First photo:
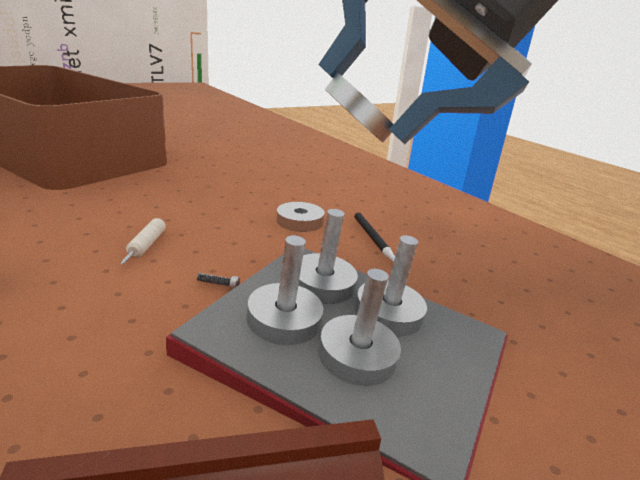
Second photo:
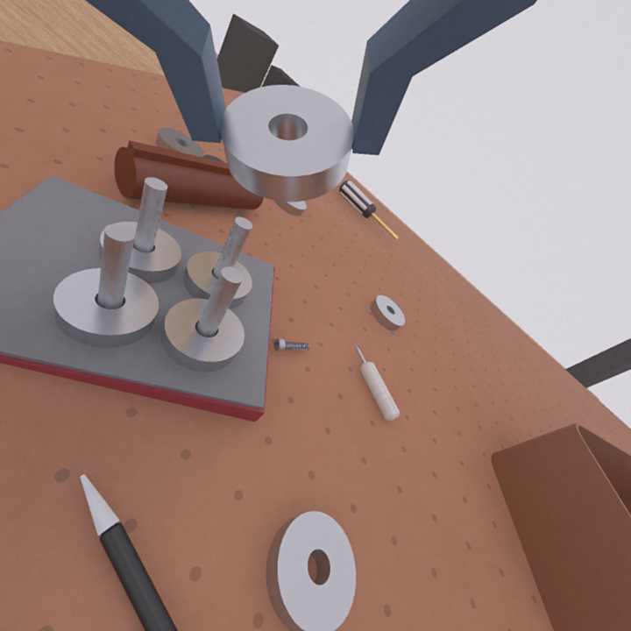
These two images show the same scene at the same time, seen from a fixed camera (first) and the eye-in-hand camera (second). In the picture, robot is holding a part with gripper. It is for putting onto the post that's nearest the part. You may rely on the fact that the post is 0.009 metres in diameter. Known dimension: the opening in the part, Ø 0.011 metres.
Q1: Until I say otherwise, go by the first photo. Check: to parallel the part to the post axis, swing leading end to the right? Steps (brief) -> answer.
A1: Leading end at (353, 116)
10 mm back along its center line: (368, 99)
If it were straight, that would be at (357, 94)
The difference has a component of 11.2 px to the right
At about 2.18 px/mm, that's 11.2 / 2.18 = 5.1 mm
Its back end leans asin(5.1 / 10) = 31° that way, so its leading end points to the left
Final answer: Yes

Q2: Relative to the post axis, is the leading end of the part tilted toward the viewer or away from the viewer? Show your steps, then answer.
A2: If it were straight, the part would be seen about 77° from end-on
It's seen about 89° from end-on
Its back end leans 89 - 77 = 12° away from the viewer, so its leading end points toward the viewer
Final answer: Toward

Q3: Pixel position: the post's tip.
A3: (336, 212)

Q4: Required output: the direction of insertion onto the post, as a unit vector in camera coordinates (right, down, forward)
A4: [-0.15, 0.87, 0.47]

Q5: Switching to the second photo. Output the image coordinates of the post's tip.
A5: (232, 274)

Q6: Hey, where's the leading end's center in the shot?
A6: (288, 155)

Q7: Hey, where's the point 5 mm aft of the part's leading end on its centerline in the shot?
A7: (288, 140)

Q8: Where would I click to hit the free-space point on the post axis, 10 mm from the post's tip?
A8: (241, 256)

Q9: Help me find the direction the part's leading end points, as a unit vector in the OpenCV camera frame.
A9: [-0.08, 0.40, 0.91]

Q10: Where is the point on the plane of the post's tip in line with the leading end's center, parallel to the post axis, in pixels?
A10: (232, 272)

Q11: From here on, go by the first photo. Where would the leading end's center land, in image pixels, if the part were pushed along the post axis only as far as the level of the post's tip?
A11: (335, 213)
